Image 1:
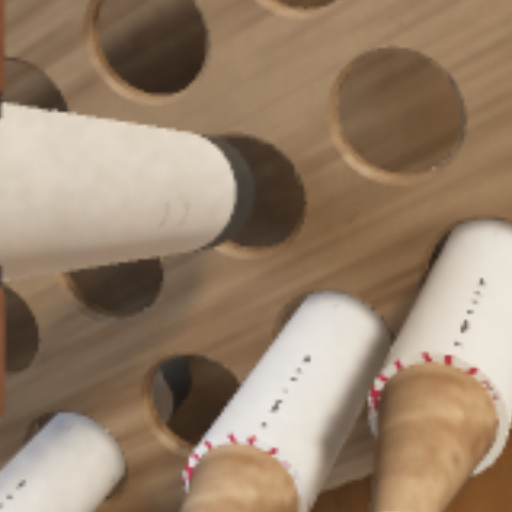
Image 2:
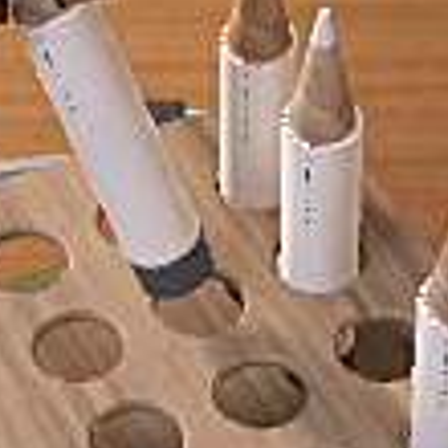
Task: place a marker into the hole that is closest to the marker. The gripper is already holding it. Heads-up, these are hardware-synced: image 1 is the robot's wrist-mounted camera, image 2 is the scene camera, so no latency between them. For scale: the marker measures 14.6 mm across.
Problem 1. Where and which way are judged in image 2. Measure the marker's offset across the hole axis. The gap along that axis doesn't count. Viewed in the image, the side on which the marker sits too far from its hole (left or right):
Left
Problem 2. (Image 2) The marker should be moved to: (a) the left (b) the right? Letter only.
b
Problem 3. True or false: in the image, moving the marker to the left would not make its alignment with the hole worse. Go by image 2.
False
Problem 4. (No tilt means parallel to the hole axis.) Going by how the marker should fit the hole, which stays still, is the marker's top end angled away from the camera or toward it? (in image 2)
The top end is angled 6 degrees away from the camera.
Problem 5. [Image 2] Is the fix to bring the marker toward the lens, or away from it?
Away from the lens, 1.7 mm.
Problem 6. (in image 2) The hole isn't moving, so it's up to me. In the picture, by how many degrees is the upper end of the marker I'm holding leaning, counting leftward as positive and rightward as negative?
19°
